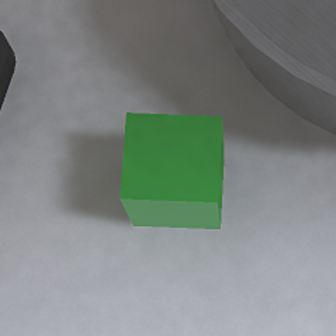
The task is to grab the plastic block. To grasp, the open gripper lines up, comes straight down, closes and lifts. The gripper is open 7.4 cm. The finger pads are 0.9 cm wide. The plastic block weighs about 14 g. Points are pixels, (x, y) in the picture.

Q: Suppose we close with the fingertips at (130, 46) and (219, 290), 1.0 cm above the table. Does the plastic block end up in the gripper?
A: Yes
